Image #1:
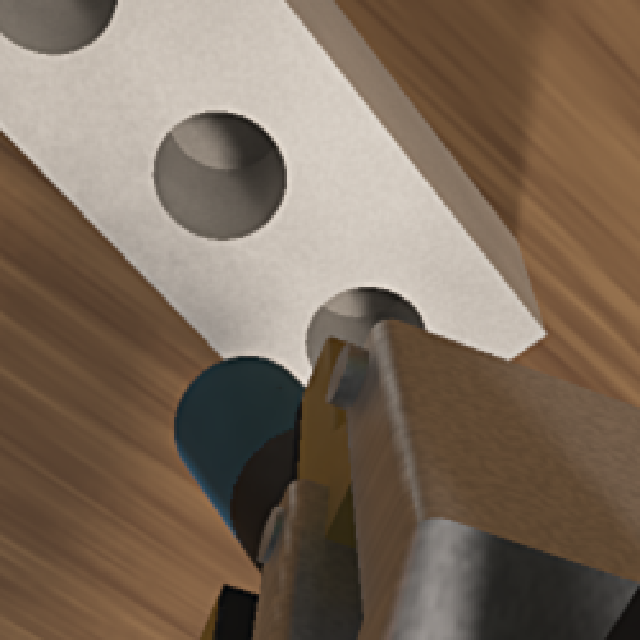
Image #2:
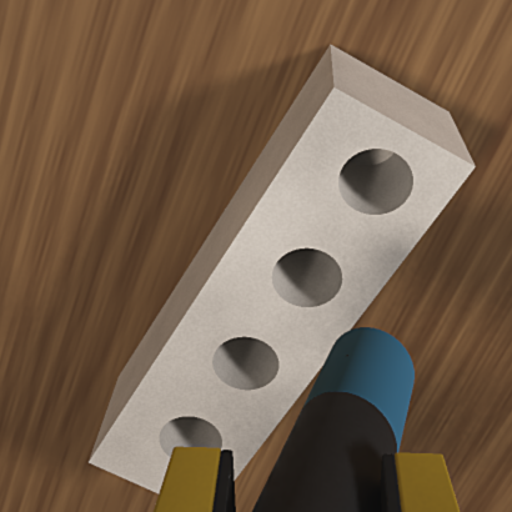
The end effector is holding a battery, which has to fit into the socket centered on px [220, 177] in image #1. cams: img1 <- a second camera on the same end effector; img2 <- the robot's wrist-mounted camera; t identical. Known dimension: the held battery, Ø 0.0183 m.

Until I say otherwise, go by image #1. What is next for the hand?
Tilt the battery's back end 18° left and 12° away from the camera, pivoting on its tip. Move the battery 5 mm left and 16 mm towards the camera. Then guide it straight in.
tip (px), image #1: [241, 422]
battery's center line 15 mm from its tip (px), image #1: [278, 466]
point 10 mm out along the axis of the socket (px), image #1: [217, 205]
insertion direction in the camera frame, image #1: [-0.05, -0.62, 0.78]
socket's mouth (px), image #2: [307, 278]
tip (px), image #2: [371, 368]
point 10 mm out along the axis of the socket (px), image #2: [306, 302]
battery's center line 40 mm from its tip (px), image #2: [325, 499]
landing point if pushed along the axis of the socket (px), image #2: [358, 251]
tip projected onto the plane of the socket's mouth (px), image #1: [247, 279]
